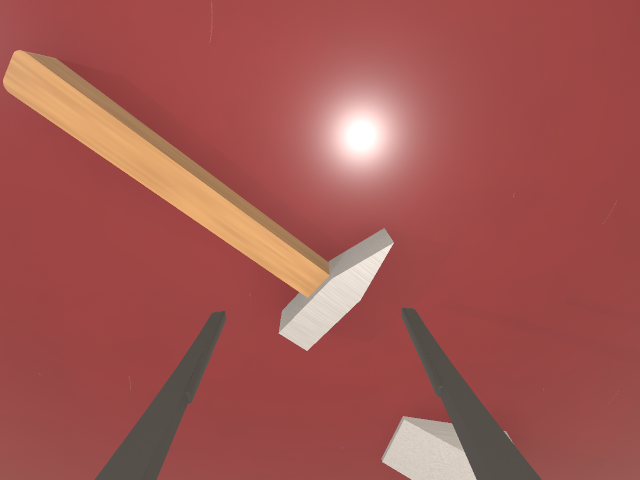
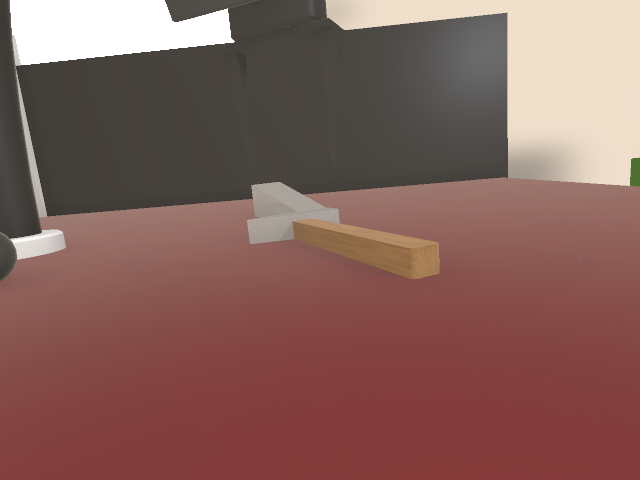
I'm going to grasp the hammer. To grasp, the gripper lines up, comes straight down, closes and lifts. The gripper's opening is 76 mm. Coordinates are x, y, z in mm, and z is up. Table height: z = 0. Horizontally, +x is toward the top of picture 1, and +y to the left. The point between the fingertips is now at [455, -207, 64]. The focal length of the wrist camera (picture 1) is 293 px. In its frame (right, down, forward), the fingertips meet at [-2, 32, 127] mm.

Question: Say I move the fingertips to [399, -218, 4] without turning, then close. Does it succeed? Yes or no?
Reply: No

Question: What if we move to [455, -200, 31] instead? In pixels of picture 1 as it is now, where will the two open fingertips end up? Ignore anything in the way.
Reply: [230, 276] and [371, 274]

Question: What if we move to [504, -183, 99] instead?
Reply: [71, 246] and [368, 242]
